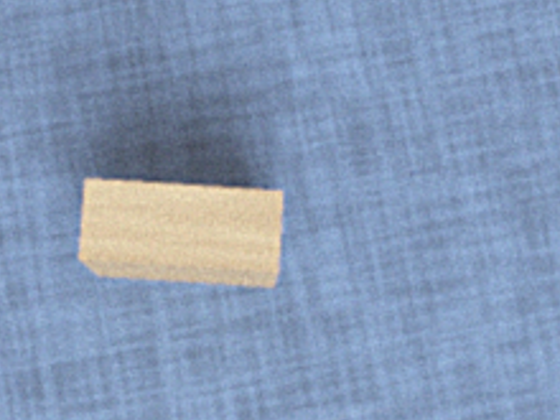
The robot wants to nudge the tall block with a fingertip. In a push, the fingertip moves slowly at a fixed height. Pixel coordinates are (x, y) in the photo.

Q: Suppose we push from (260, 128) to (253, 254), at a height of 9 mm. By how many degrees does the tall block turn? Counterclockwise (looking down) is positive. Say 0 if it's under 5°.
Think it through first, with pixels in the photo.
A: In the photo, it goes mostly down.
The center of mass is at (185, 236). Projected to the push's height, it's at (187, 244).
The push's line passes right of the center of mass.
Pushing down, right of the center of mass, turns it clockwise.
Answer: -25
